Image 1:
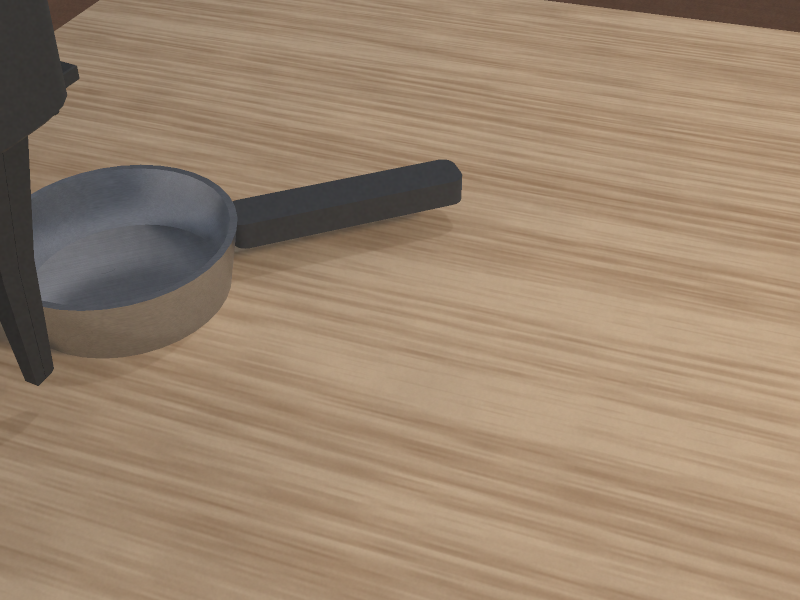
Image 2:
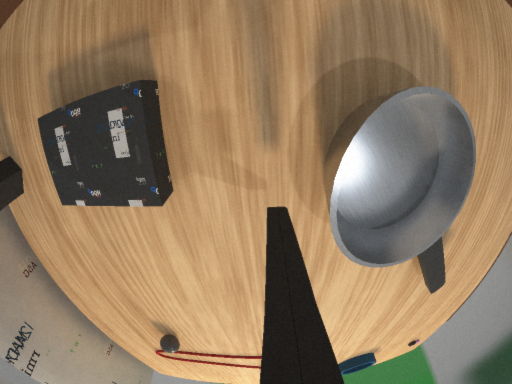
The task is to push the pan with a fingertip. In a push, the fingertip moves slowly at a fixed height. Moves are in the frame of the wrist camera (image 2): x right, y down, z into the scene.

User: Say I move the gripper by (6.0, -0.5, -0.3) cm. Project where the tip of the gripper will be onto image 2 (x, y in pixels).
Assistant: (376, 199)

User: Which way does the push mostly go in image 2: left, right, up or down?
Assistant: right

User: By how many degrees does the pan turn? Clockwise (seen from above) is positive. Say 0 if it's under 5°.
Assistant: 0
